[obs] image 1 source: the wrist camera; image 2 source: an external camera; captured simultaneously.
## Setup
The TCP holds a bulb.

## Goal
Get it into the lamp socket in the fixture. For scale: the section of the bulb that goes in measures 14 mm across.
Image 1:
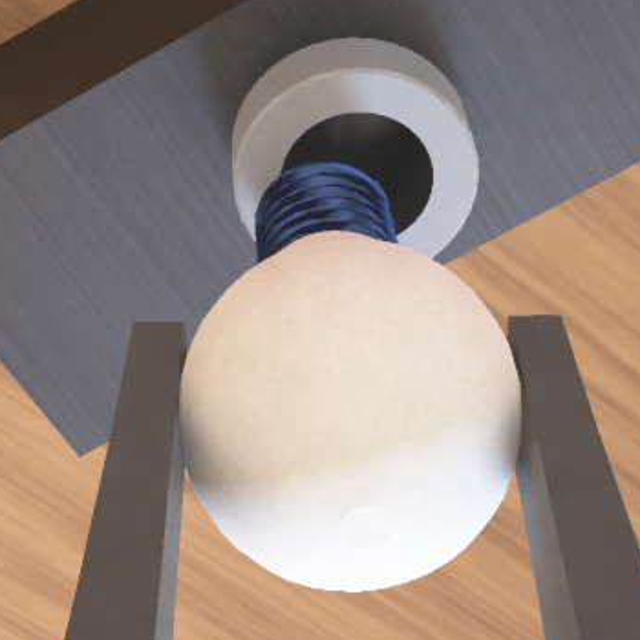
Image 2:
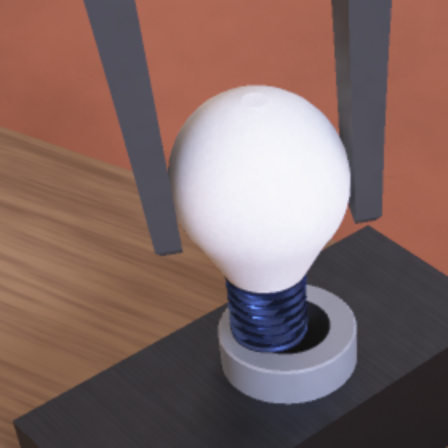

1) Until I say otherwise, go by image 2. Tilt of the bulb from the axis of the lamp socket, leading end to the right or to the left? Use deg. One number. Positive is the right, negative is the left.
-1
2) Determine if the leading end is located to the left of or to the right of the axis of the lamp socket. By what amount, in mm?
3.3 mm left
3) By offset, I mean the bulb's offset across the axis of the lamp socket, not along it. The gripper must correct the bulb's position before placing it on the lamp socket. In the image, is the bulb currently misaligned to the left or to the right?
To the left
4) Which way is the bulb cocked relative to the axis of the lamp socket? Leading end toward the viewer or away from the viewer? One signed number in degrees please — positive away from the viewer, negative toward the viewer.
+1
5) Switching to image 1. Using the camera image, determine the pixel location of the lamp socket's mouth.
(356, 181)
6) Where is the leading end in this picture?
(322, 217)
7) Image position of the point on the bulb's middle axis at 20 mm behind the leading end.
(338, 333)
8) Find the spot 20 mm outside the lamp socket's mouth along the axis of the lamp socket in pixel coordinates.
(375, 289)
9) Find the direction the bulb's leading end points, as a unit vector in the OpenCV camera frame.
[-0.07, -0.42, 0.91]
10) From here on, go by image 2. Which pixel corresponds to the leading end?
(269, 328)
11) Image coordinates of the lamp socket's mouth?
(287, 325)
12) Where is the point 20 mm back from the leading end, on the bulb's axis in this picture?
(263, 237)
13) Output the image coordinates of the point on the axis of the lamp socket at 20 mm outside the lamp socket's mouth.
(281, 234)
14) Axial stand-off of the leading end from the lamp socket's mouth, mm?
2.2 mm
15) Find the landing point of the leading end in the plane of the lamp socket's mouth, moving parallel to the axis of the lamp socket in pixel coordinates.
(270, 338)
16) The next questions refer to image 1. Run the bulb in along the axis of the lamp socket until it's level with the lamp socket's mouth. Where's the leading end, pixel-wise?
(320, 206)
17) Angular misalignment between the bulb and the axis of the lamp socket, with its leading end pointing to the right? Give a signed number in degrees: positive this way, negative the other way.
0
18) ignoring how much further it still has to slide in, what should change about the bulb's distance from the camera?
make it closer
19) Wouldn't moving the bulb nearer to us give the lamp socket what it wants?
Yes
